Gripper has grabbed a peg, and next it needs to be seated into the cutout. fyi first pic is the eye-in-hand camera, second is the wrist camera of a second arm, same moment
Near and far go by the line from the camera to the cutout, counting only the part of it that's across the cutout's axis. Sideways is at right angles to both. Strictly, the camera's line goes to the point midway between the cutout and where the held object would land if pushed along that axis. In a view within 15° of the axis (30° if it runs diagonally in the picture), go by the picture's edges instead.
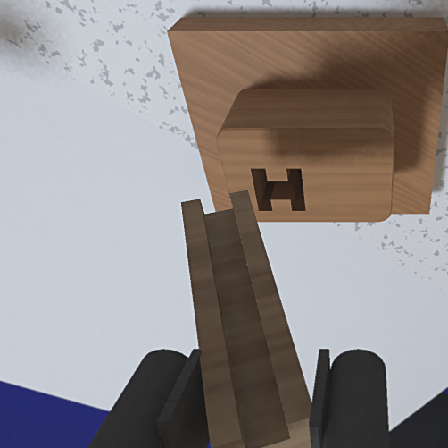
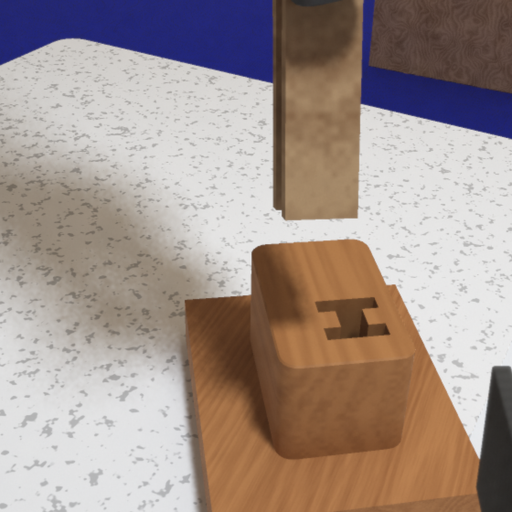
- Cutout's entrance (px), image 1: [279, 190]
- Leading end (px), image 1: [221, 222]
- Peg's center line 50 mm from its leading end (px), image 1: [250, 357]
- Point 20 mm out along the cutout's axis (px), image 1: [271, 222]
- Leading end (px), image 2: [314, 212]
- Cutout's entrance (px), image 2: [351, 317]
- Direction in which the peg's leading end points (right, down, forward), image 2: [-0.01, 0.97, 0.25]
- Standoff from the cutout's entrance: 41.1 mm
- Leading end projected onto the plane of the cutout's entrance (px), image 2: [305, 341]
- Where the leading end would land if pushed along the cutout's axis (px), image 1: [248, 152]

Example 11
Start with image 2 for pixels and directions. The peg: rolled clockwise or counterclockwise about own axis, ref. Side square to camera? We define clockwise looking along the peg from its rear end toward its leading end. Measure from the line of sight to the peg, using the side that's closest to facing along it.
Counterclockwise

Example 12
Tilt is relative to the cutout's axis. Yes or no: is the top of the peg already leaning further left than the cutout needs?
yes

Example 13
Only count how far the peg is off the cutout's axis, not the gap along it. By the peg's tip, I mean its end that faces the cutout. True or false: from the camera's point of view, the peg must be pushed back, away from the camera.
True

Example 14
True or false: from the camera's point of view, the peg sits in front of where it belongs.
True

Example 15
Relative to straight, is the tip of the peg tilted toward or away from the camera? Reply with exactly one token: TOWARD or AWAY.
TOWARD

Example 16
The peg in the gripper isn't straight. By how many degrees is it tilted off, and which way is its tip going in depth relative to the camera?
19°, tip toward the camera

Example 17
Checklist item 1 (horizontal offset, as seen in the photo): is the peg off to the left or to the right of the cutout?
Left

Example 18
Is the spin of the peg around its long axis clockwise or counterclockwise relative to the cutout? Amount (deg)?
0°

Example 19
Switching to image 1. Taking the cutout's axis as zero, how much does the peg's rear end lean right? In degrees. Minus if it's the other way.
18

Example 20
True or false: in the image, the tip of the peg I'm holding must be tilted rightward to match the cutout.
True
